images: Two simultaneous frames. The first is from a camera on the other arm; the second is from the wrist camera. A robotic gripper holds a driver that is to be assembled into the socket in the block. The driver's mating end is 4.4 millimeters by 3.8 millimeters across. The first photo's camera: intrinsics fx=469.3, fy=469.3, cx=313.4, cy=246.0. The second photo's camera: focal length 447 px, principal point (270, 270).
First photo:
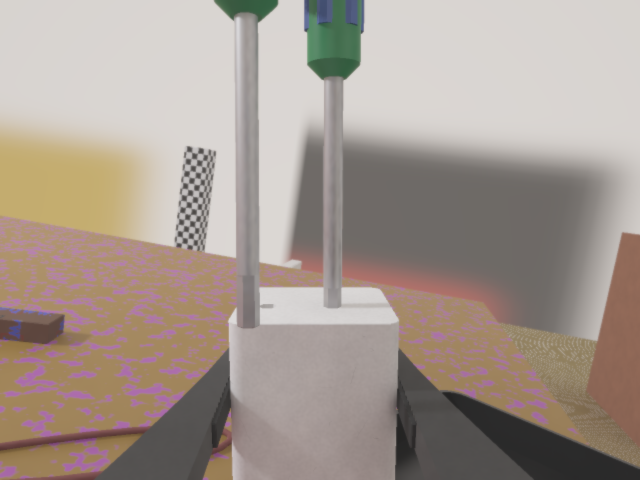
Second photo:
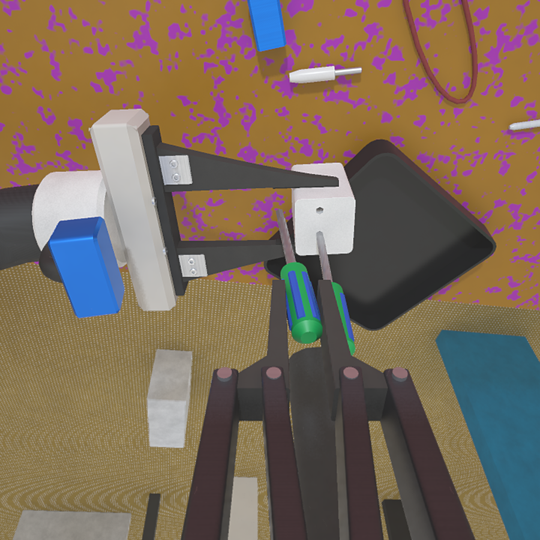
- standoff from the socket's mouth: 2.2 mm
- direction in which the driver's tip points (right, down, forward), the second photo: [-0.09, -0.56, 0.82]
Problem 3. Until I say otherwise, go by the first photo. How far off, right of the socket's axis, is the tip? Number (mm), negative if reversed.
-4.2
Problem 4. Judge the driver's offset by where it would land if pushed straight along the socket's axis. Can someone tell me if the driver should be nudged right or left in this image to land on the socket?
It should be nudged right.
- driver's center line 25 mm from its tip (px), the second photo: (284, 234)
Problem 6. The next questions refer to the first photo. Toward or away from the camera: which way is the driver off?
Toward the camera
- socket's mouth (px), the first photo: (267, 306)
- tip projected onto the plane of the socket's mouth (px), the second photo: (279, 210)
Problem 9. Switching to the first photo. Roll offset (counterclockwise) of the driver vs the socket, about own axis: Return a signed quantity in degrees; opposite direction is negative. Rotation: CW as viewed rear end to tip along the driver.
+11
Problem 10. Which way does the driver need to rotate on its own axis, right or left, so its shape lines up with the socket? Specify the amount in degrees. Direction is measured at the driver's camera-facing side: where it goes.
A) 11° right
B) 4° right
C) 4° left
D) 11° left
D
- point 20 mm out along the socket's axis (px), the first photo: (266, 222)
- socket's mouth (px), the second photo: (319, 210)
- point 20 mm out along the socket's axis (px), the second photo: (323, 227)
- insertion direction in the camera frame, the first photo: [0.00, 0.99, 0.14]
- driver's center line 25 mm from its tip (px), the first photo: (247, 194)
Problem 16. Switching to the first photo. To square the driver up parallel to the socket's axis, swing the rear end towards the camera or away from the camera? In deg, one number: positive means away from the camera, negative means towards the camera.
-5
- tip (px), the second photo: (279, 211)
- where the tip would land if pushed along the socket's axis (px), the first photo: (248, 337)
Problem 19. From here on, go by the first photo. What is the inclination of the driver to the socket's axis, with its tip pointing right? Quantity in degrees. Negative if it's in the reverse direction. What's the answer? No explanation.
-1
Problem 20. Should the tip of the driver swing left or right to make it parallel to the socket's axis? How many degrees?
1° right
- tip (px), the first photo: (248, 326)
